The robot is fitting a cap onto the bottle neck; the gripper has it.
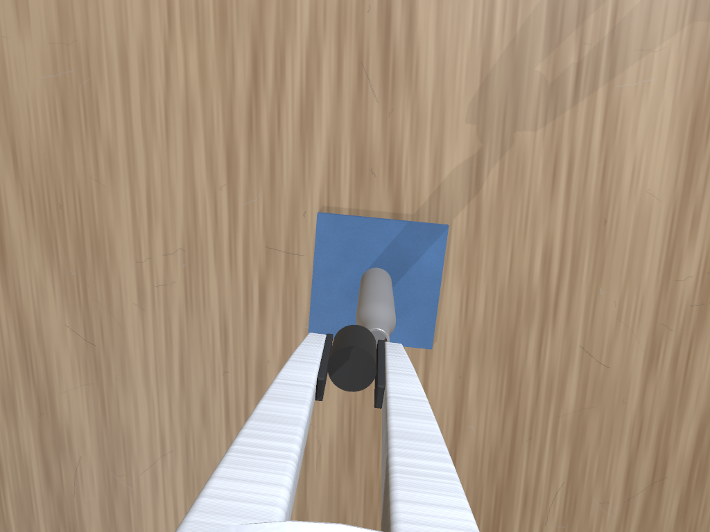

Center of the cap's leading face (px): [354, 345]
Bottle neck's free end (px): [375, 341]
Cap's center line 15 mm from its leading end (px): [352, 361]
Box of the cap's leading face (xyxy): [332, 324, 376, 365]
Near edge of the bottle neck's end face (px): [376, 328]
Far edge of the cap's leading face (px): [353, 365]
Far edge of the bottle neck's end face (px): [374, 355]
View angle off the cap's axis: 22°
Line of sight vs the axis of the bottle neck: 21°
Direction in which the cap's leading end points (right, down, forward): [0.05, -0.22, 0.97]
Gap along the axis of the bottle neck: 4.7 mm
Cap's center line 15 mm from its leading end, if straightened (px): [352, 361]
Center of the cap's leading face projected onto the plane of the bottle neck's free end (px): [355, 340]
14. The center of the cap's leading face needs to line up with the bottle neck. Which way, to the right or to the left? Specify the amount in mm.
Right, 7.8 mm
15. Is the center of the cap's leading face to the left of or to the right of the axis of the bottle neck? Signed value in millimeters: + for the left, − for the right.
7.8
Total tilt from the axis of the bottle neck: 0°
